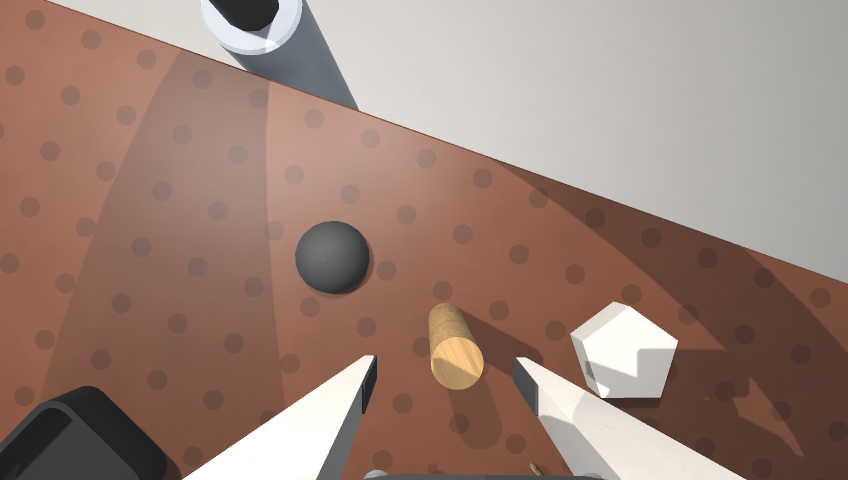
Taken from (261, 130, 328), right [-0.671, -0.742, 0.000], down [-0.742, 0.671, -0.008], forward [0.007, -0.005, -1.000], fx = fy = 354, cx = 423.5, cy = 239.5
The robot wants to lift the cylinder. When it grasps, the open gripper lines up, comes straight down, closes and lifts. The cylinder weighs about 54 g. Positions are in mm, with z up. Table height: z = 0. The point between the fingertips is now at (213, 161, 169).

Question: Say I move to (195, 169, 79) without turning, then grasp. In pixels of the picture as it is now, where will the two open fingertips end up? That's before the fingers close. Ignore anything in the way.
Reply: (402, 350) and (489, 351)

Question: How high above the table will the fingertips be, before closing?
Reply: 79 mm

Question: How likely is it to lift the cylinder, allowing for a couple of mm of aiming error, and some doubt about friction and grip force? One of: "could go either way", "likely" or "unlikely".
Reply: likely

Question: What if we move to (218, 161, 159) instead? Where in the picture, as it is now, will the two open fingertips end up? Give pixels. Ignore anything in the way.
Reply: (373, 352) and (501, 354)

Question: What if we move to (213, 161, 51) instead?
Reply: (397, 314) and (475, 315)

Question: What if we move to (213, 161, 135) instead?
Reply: (385, 345) and (497, 346)

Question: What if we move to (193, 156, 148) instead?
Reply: (415, 376) and (535, 378)
